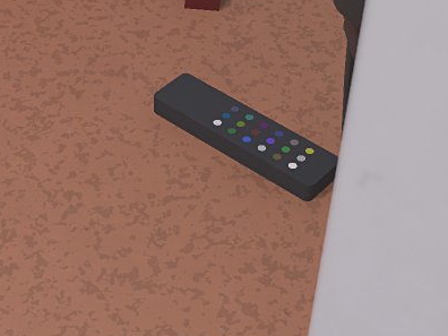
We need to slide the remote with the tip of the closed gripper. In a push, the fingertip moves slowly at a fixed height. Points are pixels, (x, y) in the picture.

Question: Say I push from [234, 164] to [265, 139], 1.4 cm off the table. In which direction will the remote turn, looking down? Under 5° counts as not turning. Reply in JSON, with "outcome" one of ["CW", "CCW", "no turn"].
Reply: {"outcome": "CCW"}
